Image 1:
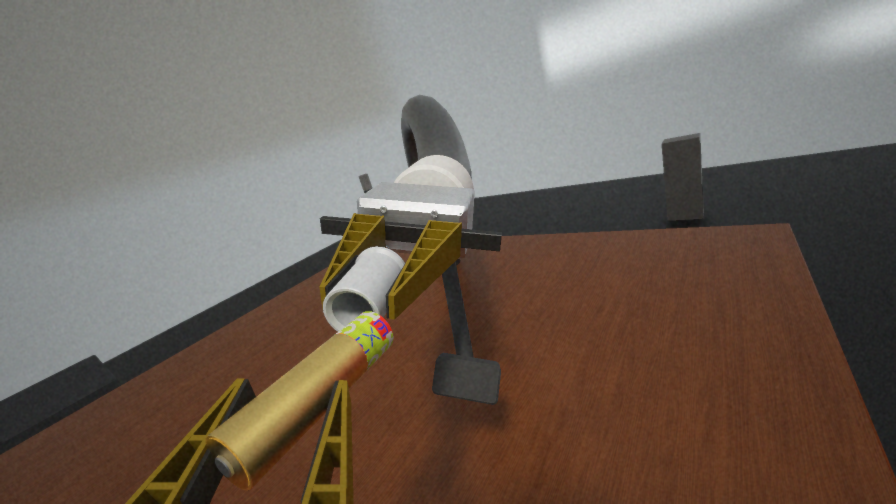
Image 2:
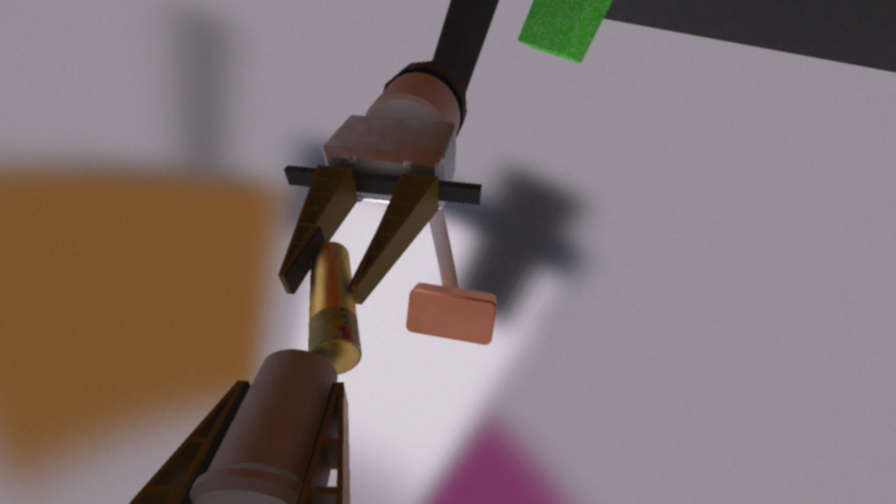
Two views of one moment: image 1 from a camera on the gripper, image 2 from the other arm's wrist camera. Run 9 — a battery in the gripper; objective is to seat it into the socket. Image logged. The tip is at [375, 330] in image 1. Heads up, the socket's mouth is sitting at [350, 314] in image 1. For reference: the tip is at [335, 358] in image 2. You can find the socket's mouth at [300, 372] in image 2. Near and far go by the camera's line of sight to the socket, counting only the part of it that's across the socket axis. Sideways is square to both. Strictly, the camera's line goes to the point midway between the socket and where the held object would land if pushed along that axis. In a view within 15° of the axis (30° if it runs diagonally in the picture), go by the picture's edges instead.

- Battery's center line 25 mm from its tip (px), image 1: [333, 368]
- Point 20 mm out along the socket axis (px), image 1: [328, 345]
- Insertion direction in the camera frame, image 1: [0.18, -0.40, 0.90]
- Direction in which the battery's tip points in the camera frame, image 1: [0.45, -0.34, 0.82]
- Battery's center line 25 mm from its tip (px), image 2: [333, 310]
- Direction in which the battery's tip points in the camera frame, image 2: [0.28, 0.52, -0.80]
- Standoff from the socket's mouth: 2.9 mm
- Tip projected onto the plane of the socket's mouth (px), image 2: [333, 365]
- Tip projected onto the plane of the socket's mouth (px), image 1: [378, 325]

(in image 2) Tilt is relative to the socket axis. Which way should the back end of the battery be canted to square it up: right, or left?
It should be canted right.

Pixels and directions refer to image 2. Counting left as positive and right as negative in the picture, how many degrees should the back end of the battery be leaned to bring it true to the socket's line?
-15°

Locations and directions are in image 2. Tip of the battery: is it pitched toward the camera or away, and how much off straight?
Toward, 7°

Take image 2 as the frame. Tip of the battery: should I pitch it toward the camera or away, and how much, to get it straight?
Away, 7°

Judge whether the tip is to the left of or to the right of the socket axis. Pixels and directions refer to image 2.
Right

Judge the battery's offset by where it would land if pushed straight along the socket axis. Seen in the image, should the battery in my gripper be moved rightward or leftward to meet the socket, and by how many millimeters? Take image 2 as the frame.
Leftward, 9.6 mm

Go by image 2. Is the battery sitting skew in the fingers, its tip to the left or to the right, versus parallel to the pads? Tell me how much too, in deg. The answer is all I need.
27 degrees right

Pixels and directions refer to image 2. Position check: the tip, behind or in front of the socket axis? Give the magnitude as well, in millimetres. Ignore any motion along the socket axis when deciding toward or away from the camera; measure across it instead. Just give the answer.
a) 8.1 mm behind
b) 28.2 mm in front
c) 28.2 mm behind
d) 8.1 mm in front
d
